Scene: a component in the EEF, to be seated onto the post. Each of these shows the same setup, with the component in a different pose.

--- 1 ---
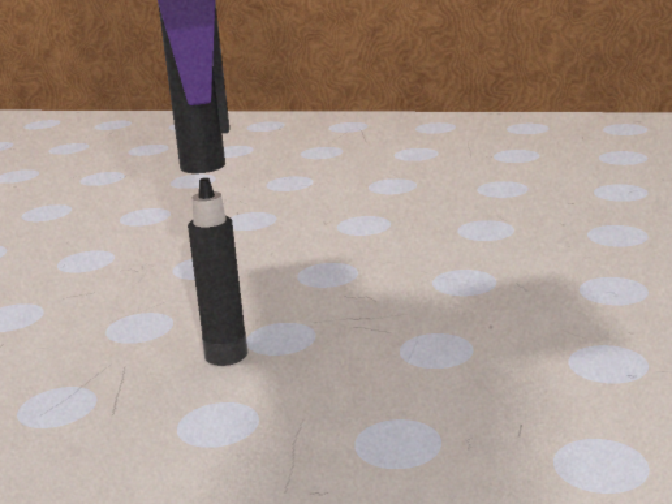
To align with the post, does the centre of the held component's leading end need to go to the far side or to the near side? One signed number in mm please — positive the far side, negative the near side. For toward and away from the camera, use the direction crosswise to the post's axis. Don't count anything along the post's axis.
0.0
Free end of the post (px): [204, 179]
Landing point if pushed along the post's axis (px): [204, 179]
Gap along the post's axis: 3.8 mm

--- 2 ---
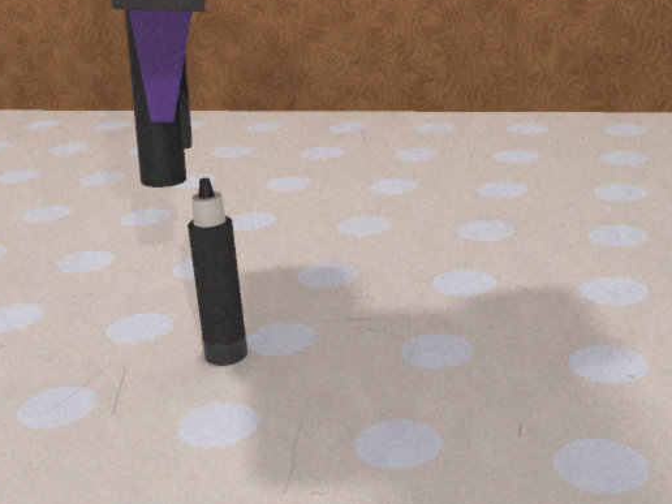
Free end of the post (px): [204, 179]
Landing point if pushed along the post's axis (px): [164, 183]
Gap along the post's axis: 0.5 mm

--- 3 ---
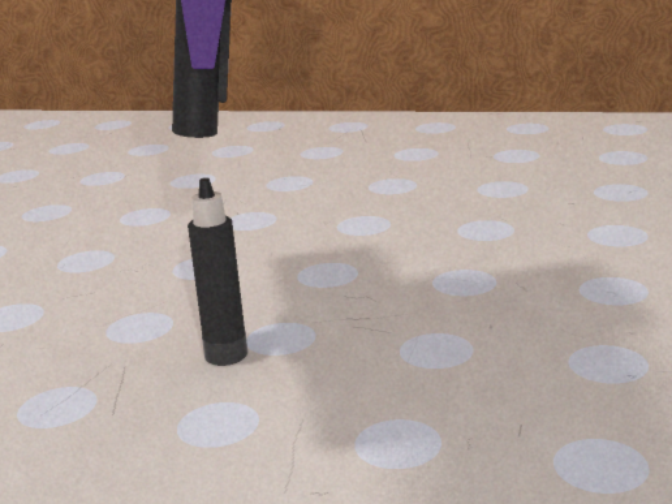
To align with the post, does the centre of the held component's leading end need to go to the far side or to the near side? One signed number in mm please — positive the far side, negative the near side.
-6.7
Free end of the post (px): [204, 179]
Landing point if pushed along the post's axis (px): [199, 173]
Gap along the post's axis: 12.5 mm

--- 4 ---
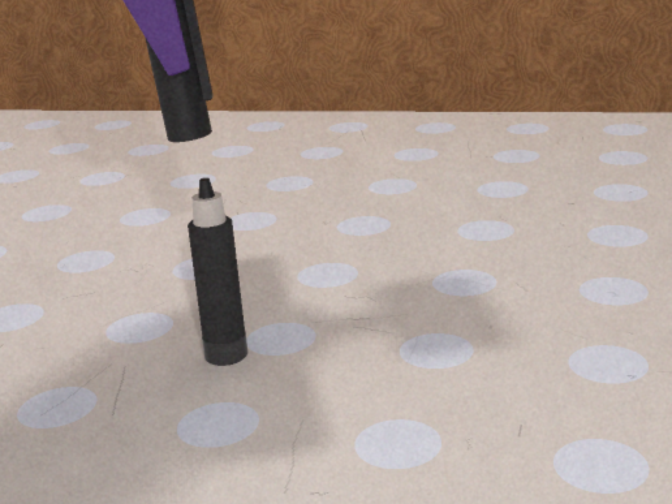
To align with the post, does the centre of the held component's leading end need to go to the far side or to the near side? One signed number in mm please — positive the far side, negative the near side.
-8.0
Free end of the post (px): [204, 179]
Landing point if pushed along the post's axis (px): [194, 172]
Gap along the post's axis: 11.3 mm
